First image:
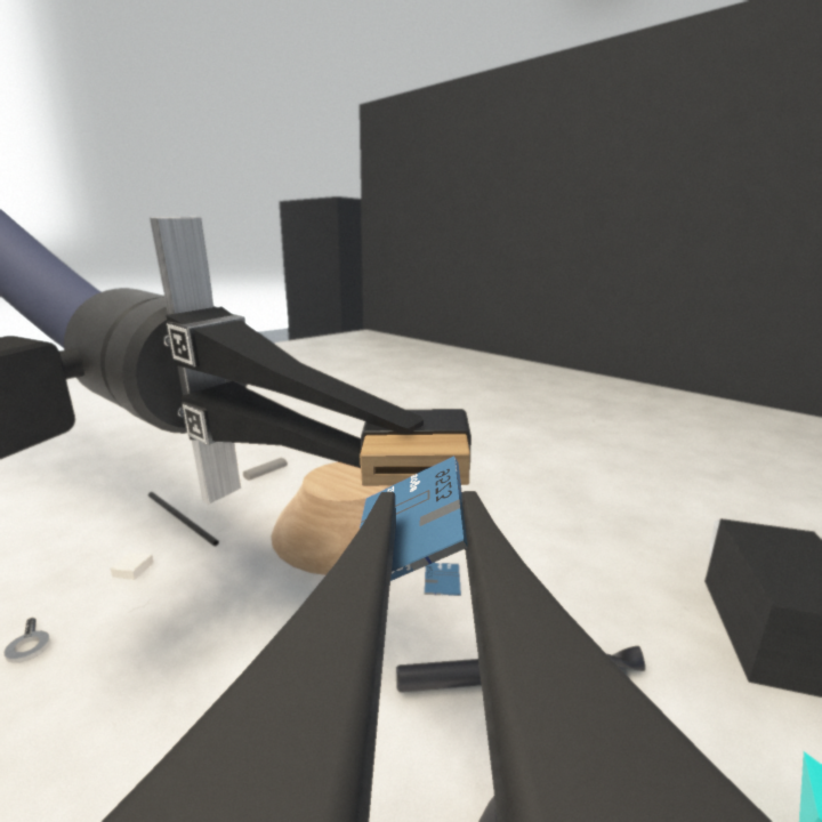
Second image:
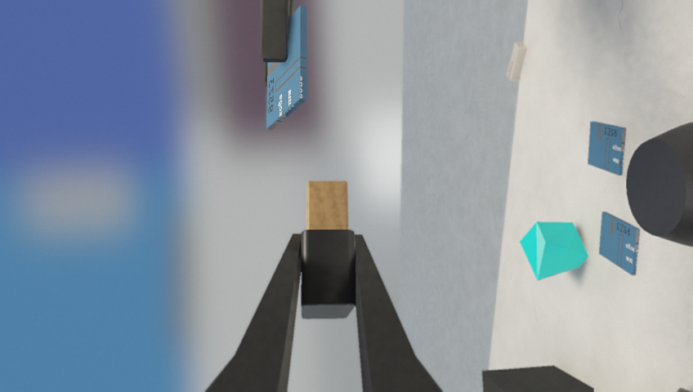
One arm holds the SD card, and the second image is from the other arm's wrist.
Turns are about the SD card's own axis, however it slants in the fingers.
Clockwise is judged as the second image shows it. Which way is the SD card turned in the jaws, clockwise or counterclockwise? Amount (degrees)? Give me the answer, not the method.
Clockwise, 28°
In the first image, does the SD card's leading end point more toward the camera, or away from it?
Away
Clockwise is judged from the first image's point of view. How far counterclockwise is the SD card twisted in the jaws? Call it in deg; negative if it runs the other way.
28
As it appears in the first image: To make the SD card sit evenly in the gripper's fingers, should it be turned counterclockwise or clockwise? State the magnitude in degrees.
Clockwise, 28°
